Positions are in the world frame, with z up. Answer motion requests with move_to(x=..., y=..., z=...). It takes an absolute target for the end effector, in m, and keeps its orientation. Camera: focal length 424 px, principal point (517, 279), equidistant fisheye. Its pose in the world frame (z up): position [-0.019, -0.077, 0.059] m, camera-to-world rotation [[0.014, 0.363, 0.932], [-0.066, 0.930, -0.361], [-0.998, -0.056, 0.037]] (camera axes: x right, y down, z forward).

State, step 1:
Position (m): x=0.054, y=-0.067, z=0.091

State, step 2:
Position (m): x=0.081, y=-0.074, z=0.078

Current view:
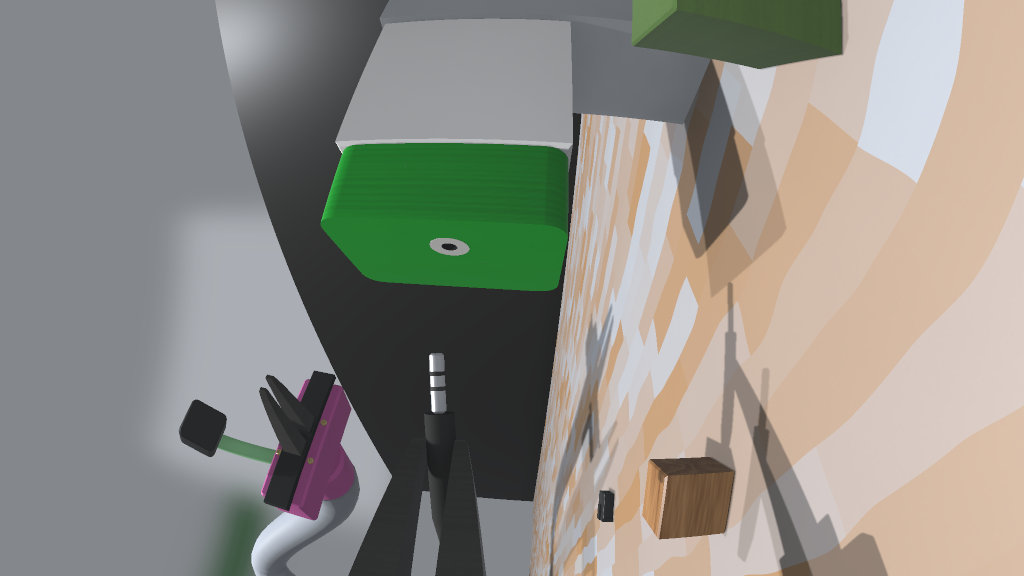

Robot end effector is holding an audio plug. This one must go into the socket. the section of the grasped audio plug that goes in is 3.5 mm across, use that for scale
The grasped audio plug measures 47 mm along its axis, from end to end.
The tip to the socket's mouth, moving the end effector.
move_to(x=0.080, y=-0.101, z=0.078)
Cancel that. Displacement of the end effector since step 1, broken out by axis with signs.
x=0.027, y=-0.007, z=-0.013
